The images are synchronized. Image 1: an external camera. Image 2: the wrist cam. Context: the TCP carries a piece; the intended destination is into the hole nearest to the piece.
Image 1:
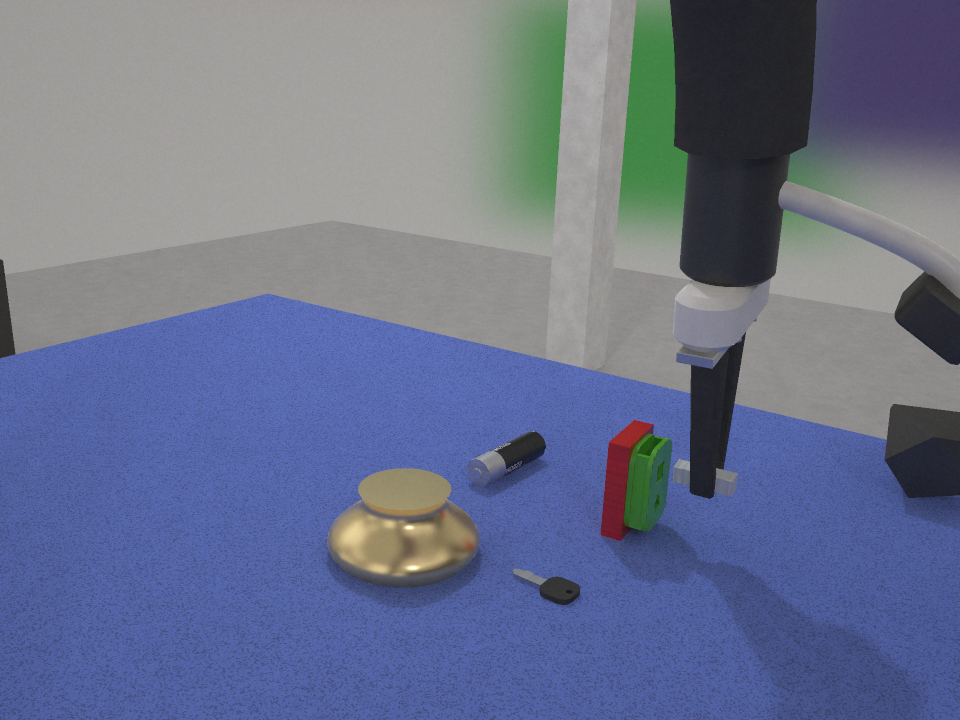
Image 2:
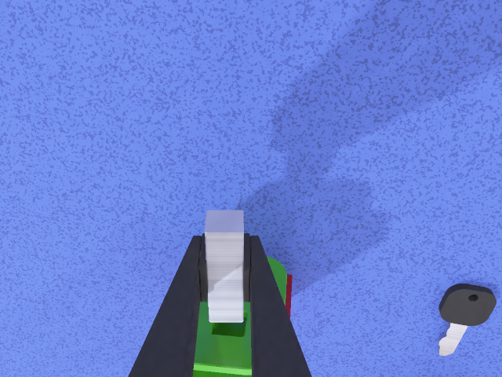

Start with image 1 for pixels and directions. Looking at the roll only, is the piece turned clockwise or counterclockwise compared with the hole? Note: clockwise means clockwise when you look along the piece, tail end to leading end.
counterclockwise
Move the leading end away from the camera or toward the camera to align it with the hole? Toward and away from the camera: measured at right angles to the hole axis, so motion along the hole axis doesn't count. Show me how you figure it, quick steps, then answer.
Image 1: leading end at [676, 470], hole at [660, 472]
Image 2: leading end at [226, 309], hole at [229, 321]
Let g be the gap along the axis, d the offset away from image 1's camera, and s the offset downward in image 1
s ≈ -3.4 mm
In image 1 it looks 9.1 mm out along the axis: 0.97 g + 0.25 d = 9.1
In image 2 it looks -0.8 mm across the axis (right is positive): -0.83 d + 0.56 s = -0.8
Solving: g = 9.7 mm, d = -1.3 mm
Answer: away
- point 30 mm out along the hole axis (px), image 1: [707, 483]
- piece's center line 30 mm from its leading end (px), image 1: [723, 482]
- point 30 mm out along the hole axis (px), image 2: [227, 256]
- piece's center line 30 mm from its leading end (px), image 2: [225, 239]
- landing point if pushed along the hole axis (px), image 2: [227, 329]
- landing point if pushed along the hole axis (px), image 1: [661, 466]
